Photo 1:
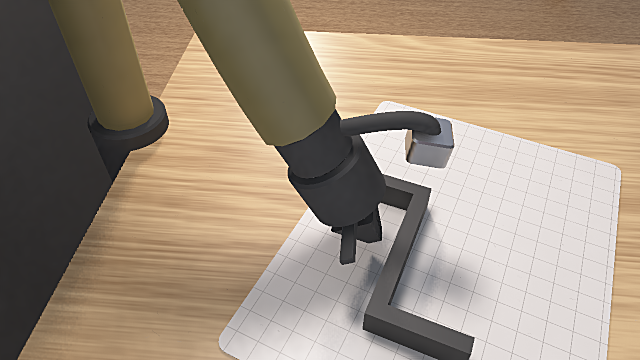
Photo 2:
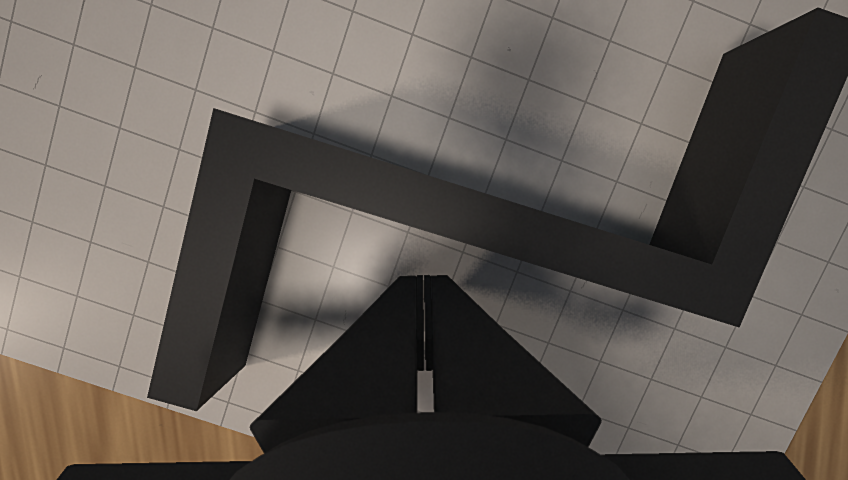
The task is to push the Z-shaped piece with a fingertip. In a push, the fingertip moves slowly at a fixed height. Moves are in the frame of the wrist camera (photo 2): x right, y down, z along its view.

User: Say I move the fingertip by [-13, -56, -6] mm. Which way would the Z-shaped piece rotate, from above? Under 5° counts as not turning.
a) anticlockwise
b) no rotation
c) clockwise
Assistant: c

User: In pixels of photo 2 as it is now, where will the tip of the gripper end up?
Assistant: [379, 108]

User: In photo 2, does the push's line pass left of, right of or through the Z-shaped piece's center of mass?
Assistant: Left of it

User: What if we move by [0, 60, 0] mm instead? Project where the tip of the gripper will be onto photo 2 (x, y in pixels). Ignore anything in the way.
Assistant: [423, 478]

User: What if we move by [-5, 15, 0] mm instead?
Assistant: [408, 338]

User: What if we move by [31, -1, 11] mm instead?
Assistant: [511, 283]

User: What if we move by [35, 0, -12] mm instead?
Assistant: [547, 296]

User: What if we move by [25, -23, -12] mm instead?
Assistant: [510, 214]
